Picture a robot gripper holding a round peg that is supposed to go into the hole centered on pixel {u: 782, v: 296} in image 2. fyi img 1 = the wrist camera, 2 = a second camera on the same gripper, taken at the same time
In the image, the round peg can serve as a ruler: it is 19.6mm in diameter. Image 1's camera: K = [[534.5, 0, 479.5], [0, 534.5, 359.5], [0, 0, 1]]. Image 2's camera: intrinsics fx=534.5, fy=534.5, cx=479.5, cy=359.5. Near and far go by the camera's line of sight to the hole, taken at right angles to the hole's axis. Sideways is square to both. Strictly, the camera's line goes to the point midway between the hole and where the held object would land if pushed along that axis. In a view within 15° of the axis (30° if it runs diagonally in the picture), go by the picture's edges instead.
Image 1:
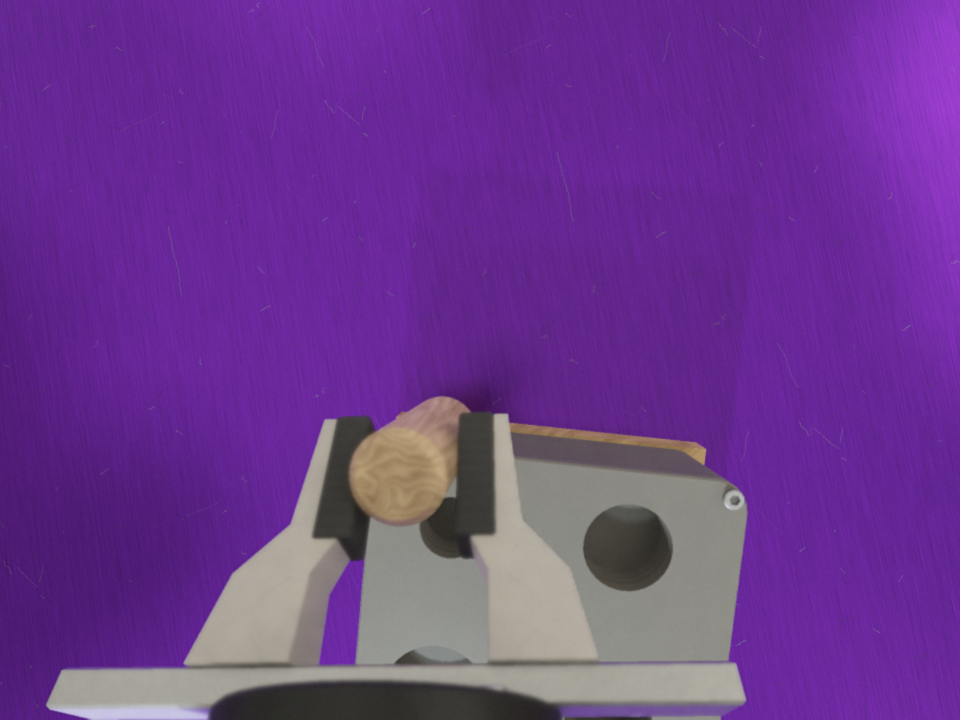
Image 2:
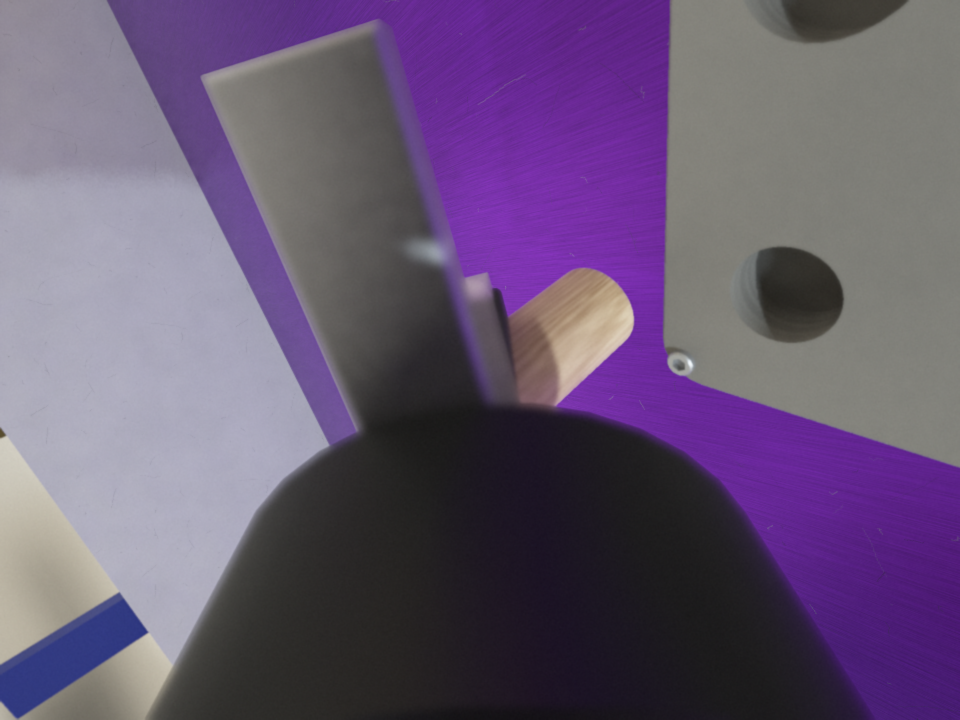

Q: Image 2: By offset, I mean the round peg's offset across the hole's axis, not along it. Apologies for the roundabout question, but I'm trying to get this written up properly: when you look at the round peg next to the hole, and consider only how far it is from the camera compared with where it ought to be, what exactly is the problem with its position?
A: It's too far from the camera

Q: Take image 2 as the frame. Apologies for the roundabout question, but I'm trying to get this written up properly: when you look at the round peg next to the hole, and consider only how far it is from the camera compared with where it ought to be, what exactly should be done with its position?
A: Move it closer to the camera

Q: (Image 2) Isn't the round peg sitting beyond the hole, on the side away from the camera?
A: Yes

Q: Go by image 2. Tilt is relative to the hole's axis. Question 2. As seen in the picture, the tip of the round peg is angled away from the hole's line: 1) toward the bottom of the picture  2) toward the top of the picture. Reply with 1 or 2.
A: 2

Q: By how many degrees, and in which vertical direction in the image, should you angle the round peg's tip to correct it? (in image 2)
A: 2.4° down

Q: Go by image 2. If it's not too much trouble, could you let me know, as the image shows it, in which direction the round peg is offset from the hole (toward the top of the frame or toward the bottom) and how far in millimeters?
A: Toward the top of the frame, 22.9 mm

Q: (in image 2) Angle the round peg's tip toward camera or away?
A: away

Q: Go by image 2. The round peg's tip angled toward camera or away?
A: toward
